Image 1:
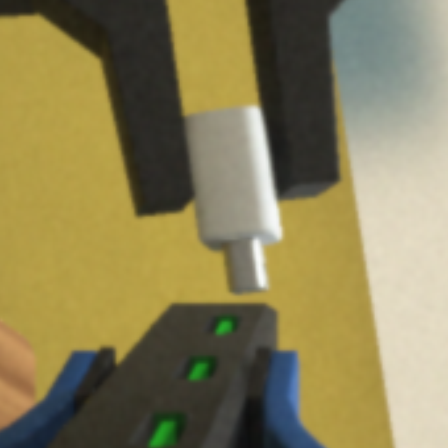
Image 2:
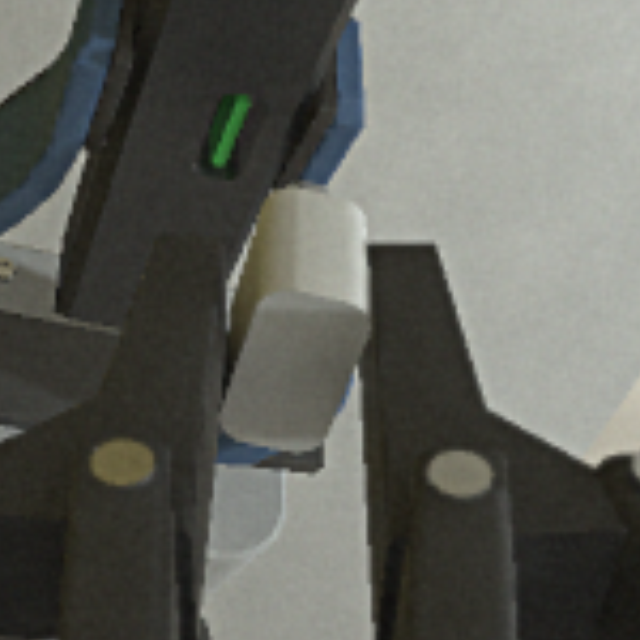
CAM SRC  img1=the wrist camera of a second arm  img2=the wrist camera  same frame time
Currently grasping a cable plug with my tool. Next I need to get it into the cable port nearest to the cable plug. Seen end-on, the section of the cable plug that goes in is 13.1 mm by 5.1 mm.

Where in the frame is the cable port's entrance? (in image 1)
(197, 367)
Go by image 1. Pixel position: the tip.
(249, 291)
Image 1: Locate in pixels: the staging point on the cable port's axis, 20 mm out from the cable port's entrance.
(194, 230)
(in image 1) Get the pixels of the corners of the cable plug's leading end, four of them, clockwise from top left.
(227, 292), (264, 287), (269, 290), (235, 295)
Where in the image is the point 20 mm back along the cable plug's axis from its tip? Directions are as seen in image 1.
(229, 153)
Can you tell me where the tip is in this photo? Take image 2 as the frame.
(296, 230)
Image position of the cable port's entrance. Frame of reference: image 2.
(230, 138)
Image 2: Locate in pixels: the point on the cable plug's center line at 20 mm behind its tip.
(293, 345)
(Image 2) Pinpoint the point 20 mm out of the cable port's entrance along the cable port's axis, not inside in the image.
(232, 271)
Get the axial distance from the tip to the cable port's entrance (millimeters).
11 mm
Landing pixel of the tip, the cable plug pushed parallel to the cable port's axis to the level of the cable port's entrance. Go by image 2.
(291, 159)
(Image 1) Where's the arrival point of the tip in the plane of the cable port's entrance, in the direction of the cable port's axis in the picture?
(250, 369)
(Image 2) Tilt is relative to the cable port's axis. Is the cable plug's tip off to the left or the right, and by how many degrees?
The right, 4°
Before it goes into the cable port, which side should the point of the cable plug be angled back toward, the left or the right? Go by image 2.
It should be angled back toward the left.
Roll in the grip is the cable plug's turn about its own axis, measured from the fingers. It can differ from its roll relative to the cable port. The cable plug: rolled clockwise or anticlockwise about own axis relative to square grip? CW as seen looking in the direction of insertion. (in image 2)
Clockwise
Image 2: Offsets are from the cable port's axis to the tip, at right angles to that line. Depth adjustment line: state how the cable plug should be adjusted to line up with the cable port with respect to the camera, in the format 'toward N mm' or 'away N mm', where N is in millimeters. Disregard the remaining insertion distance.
toward 4 mm
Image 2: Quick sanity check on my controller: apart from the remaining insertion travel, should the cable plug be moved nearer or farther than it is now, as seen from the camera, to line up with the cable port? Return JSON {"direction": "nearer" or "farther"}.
{"direction": "nearer"}
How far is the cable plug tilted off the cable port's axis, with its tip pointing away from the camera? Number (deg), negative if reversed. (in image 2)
15
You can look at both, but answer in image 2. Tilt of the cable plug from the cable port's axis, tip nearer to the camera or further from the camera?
Further
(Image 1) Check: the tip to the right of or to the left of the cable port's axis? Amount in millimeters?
Right, 8 mm
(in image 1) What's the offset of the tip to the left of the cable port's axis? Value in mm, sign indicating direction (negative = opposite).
-8
